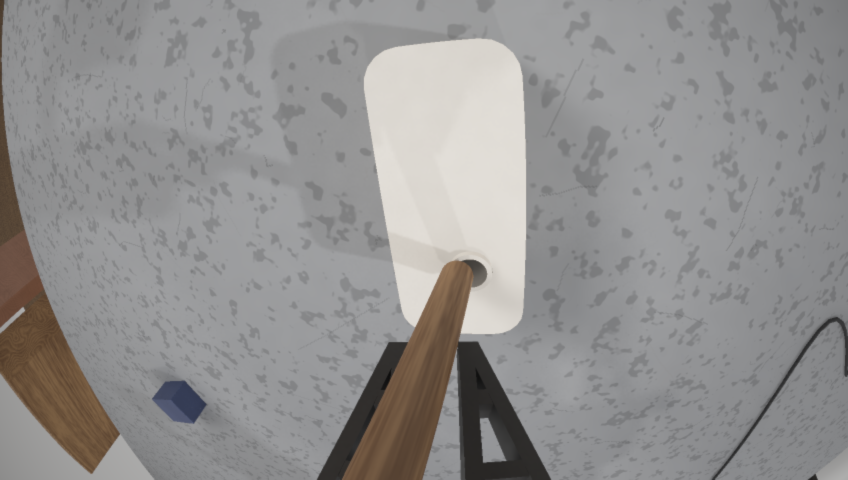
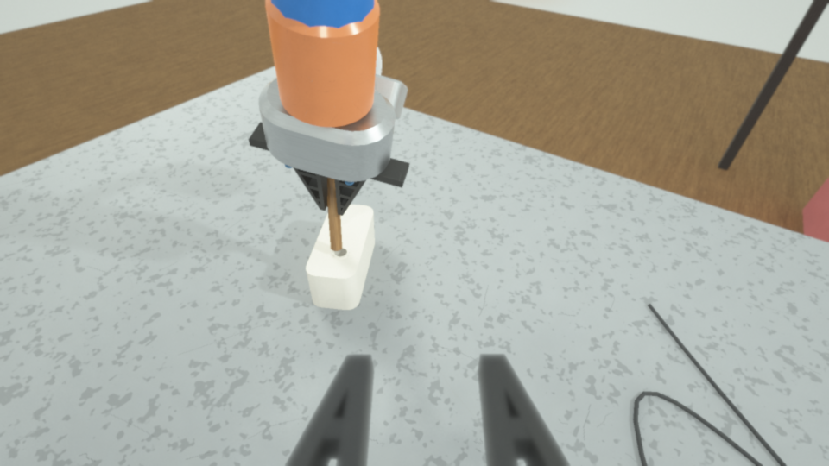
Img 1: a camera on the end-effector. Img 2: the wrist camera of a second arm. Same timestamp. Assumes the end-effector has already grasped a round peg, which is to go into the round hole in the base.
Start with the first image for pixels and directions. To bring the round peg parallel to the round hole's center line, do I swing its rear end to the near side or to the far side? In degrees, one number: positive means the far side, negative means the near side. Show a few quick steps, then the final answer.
If it were straight, the round peg would be seen about 35° from end-on
It's seen about 23° from end-on
Its rear end leans 35 - 23 = 12° to the near side, so its leading end points to the far side
Answer: 12

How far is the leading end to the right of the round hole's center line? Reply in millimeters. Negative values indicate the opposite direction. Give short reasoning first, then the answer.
Leading end at [457, 275], round hole at [470, 273]
Gap along the axis ≈ 2.3 mm
Pushed straight in, it lands at [458, 270]
Its miss has a component of 12.5 px left
Scale that way ≈ 3.82 px/mm
Offset = 12.5 / 3.82 = 3.3 mm
Answer: -3.3

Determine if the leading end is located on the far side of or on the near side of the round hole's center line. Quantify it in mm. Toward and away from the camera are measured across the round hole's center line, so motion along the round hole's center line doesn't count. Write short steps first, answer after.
The first image: leading end at [457, 275], round hole at [470, 273]
The second image: leading end at [336, 248], round hole at [340, 252]
Let g be the gap along the axis, d the offset away from the first image's camera, and s the offset to the right in the first image
s ≈ -3.3 mm
In the first image it looks 0.8 mm out along the axis: 0.56 g + 0.83 d + 0.02 s = 0.8
In the second image it looks 3.1 mm out along the axis: 0.72 g - 0.61 d - 0.33 s = 3.1
Solving: g = 2.3 mm, d = -0.5 mm
Answer: Near side, 0.5 mm
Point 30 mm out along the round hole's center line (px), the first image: [458, 358]
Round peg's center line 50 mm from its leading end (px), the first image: [410, 408]
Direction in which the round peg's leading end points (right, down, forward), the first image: [0.21, -0.28, 0.94]
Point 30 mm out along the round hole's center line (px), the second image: [336, 219]
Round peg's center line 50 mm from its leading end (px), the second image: [332, 183]
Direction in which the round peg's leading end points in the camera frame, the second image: [-0.03, 0.87, 0.49]
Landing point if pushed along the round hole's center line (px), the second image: [336, 250]

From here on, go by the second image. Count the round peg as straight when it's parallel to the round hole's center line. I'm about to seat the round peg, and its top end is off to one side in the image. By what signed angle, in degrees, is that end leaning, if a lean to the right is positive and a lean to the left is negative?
3°
